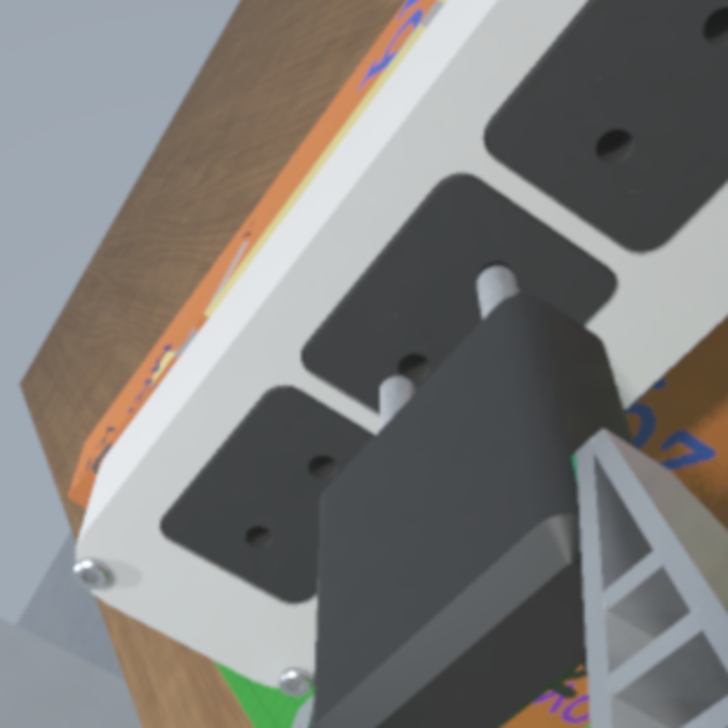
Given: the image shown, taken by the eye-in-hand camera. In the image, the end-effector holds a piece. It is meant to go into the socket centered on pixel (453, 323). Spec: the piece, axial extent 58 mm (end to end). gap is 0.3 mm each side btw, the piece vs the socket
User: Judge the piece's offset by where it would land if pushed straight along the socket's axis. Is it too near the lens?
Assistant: Yes

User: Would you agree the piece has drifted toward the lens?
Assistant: Yes

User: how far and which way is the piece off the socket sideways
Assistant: 1 mm left
